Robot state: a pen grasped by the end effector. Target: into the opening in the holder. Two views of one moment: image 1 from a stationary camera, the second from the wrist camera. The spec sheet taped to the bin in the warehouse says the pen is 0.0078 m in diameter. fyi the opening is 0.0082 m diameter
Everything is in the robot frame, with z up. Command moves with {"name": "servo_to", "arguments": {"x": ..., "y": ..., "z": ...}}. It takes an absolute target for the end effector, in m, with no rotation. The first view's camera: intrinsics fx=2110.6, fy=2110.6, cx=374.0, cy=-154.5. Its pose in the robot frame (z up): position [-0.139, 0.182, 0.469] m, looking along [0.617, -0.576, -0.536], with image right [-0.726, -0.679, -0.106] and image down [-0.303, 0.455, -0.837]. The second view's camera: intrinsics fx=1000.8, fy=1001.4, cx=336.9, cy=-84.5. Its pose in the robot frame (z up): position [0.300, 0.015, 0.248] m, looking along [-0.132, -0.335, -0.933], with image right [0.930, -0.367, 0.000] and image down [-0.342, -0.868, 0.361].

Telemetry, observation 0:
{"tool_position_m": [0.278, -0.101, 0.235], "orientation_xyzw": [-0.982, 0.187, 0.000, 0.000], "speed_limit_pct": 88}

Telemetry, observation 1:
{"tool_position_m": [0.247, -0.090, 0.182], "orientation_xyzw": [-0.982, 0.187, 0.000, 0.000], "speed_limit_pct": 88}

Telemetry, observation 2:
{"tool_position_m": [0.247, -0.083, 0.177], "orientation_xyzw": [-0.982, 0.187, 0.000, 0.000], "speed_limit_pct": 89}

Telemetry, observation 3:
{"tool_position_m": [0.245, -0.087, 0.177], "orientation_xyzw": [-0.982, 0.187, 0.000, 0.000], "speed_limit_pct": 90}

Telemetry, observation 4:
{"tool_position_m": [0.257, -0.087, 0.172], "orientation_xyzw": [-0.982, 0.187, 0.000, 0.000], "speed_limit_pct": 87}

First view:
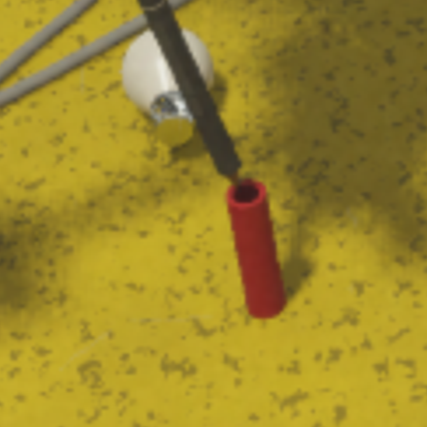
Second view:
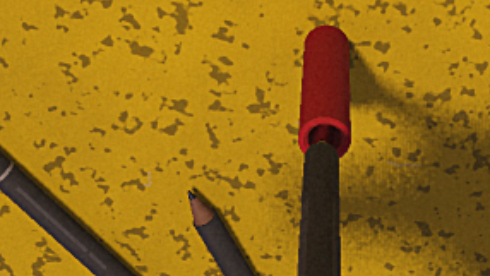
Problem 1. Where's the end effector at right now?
[0.257, -0.087, 0.172]
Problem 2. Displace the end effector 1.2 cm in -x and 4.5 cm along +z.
{"name": "servo_to", "arguments": {"x": 0.245, "y": -0.087, "z": 0.217}}
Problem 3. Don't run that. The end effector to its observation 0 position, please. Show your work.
Now at [0.257, -0.087, 0.172]
Move by [0.021, -0.014, 0.063]
x: 0.257 + 0.021 = 0.278
y: -0.087 - 0.014 = -0.101
z: 0.172 + 0.063 = 0.235
=> {"name": "servo_to", "arguments": {"x": 0.278, "y": -0.101, "z": 0.235}}
